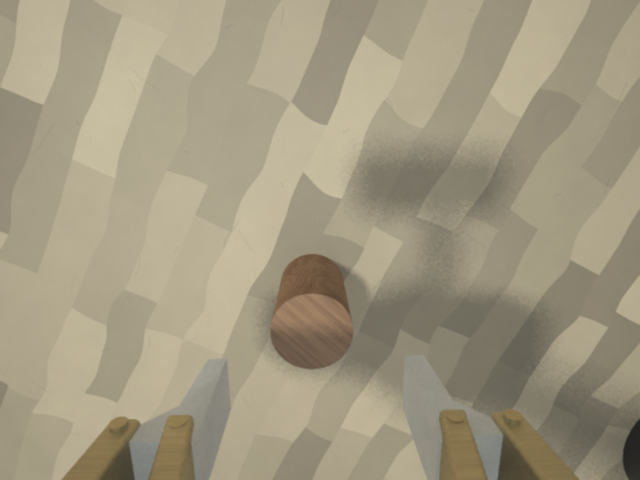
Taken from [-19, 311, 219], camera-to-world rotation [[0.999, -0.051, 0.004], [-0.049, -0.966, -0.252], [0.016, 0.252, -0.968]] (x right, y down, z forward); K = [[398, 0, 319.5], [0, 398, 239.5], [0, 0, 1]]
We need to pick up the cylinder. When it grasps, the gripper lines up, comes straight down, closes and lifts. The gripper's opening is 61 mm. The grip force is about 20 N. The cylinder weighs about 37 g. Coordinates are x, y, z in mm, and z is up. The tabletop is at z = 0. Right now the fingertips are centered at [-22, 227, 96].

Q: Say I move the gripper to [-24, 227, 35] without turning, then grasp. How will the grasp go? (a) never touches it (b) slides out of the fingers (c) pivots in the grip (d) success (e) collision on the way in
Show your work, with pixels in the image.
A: Open fingertips: [250, 310] and [373, 308]
Their height above the table: 35 mm
Way in: clear.
The fingers overlap it by 24 mm from their tips.
Width at the pads: 36 mm
Once gripped, the pads press on it head-on.
Weight: about 37 g
Center of mass: [312, 304], 0 mm horizontally from the middle of where it's gripped
The pads can hold that.
Answer: d
